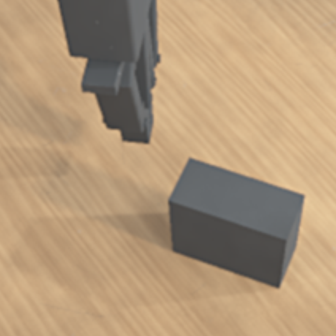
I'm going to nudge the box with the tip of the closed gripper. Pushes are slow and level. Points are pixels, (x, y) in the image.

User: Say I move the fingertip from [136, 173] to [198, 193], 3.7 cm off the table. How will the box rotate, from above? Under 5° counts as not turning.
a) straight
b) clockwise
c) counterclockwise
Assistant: a
